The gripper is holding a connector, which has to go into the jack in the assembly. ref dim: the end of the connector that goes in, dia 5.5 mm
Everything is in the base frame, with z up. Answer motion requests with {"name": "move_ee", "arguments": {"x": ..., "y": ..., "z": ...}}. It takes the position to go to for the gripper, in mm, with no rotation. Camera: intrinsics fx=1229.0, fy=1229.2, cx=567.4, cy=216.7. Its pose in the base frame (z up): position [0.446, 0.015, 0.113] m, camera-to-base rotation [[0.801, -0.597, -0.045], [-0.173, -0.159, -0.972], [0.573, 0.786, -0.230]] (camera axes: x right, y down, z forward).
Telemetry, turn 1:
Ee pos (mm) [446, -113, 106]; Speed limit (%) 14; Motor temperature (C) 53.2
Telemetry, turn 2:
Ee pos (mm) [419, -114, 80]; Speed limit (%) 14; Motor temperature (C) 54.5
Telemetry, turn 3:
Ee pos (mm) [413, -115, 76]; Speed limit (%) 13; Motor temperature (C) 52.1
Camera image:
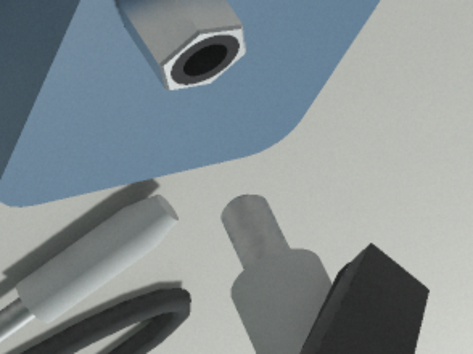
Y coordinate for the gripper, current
-115 mm

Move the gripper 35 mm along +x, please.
{"name": "move_ee", "arguments": {"x": 448, "y": -115, "z": 76}}

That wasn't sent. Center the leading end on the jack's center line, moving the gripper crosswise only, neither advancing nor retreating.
{"name": "move_ee", "arguments": {"x": 416, "y": -126, "z": 76}}
